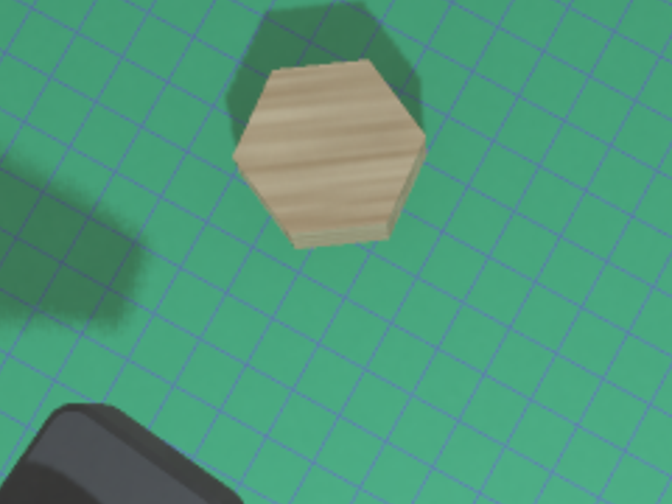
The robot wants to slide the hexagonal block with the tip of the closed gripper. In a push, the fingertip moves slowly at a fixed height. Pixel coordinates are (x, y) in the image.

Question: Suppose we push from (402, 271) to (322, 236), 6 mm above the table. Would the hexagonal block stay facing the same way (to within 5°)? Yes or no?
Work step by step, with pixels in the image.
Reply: In the image, it goes mostly left.
The center of mass is at (331, 156). Projected to the push's height, it's at (332, 160).
The push's line passes below the center of mass.
Pushing left, below the center of mass, turns it clockwise.
Answer: No
